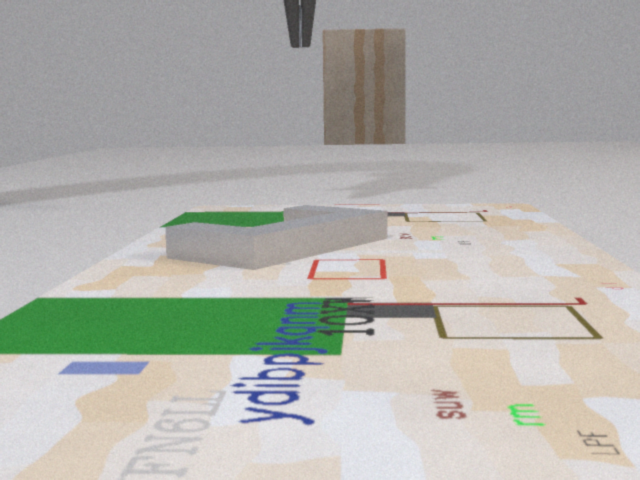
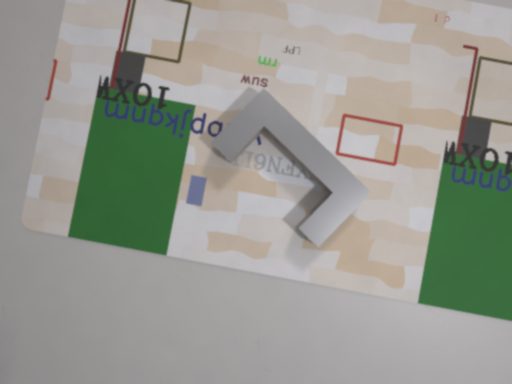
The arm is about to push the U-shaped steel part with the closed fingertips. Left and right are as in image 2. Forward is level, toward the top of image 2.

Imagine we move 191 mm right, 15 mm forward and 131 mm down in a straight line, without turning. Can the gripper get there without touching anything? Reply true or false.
false
